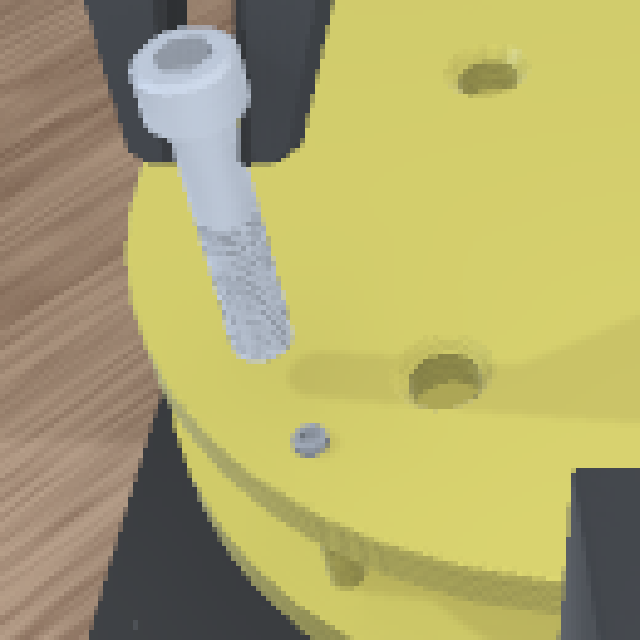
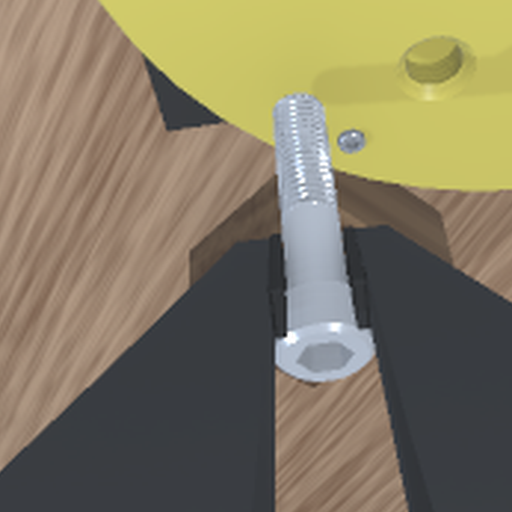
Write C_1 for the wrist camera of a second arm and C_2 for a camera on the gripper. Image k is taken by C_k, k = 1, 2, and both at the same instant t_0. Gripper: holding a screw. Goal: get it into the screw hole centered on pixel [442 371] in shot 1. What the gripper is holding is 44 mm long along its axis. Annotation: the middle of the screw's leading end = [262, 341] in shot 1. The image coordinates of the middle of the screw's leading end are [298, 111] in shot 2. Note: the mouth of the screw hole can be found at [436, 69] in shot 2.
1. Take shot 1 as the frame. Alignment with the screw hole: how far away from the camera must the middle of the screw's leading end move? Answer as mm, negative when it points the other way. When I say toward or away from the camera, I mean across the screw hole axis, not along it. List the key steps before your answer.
Shot 1: tip at [262, 341], screw hole at [442, 371]
Shot 2: tip at [298, 111], screw hole at [436, 69]
Let g be the gap along the axis, d the offset away from shot 1's camera, and s the offset to the right in shot 1
s ≈ -20.9 mm
In shot 1 it looks 7.8 mm out along the axis: 0.7 g + 0.71 d + 0.05 s = 7.8
In shot 2 it looks 0.3 mm out along the axis: 0.66 g - 0.74 d - 0.12 s = 0.3
Solving: g = 5.0 mm, d = 7.5 mm
Answer: -7.5

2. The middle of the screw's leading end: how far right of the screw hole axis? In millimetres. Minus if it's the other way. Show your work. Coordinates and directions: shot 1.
Tip at [262, 341], screw hole at [442, 371]
Gap along the axis ≈ 5.1 mm
Pushed straight in, it lands at [270, 369]
Its miss has a component of 166.8 px left
Scale that way ≈ 7.99 px/mm
Offset = 166.8 / 7.99 = 20.9 mm
Answer: -20.9
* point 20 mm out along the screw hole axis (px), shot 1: [419, 252]
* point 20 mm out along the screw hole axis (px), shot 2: [462, 160]
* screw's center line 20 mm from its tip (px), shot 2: [309, 209]
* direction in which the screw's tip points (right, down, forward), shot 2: [-0.03, -0.63, 0.77]
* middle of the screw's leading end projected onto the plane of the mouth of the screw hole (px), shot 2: [295, 89]
